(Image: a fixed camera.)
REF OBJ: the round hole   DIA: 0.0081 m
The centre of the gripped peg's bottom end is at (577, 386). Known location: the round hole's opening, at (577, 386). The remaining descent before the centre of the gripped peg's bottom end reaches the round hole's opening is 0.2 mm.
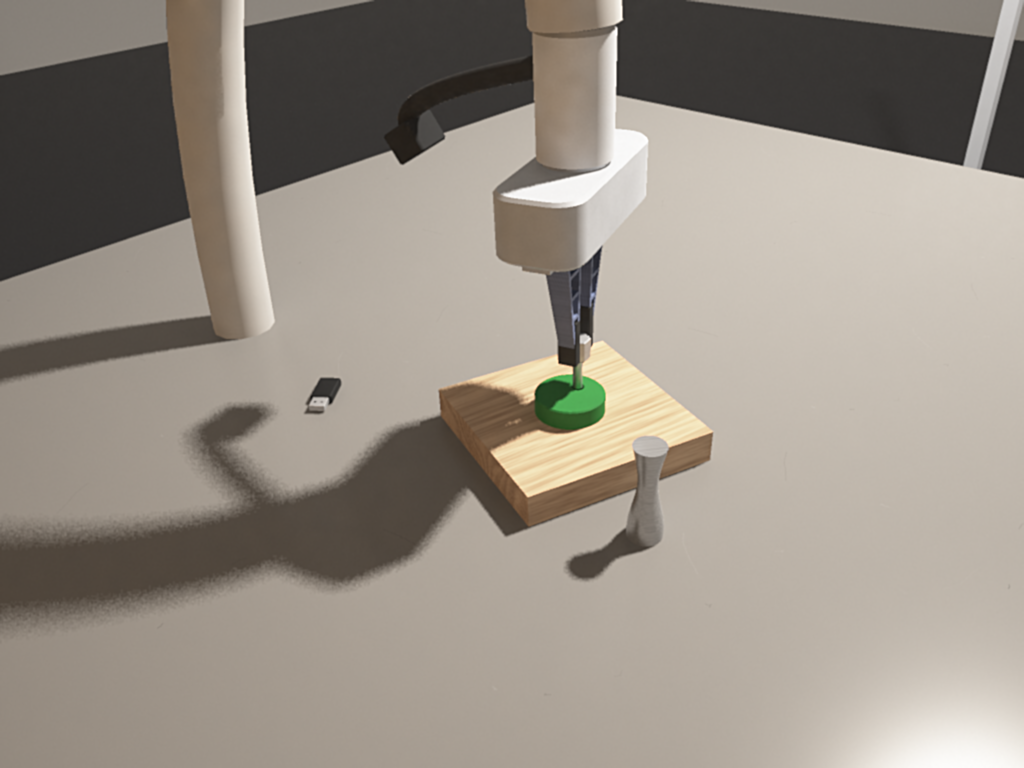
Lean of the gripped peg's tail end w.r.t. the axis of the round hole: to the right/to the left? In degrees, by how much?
0.0 degrees
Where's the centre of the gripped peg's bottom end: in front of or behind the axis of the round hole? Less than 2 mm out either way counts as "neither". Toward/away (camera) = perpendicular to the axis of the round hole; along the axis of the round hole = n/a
neither
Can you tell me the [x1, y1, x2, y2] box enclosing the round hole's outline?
[572, 383, 583, 389]
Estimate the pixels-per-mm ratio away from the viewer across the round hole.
0.8
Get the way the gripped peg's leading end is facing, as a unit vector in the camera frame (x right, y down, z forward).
[0.03, 0.84, 0.54]
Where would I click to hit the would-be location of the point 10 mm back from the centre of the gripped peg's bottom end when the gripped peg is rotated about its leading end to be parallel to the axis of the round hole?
(577, 374)
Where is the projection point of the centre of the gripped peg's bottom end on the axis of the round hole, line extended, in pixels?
(577, 386)
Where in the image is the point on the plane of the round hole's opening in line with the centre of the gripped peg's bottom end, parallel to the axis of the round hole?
(577, 386)
